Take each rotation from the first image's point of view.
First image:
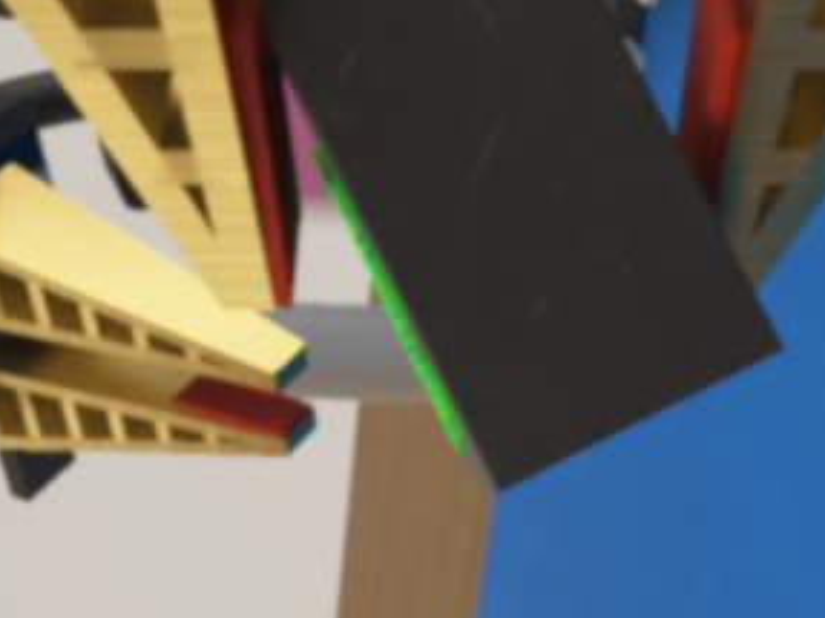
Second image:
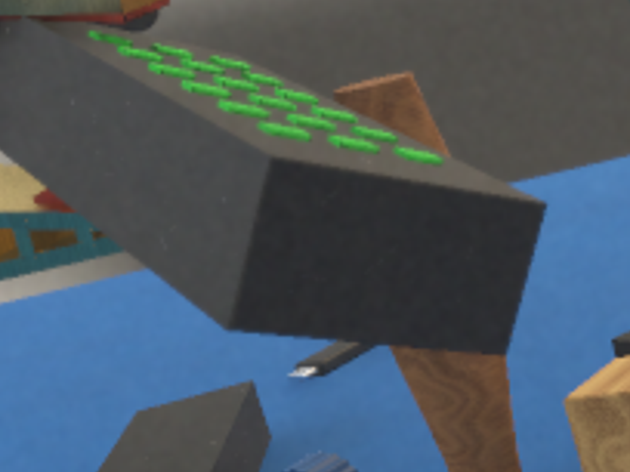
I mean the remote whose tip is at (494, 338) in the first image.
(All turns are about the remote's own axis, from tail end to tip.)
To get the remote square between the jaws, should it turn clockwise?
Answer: yes
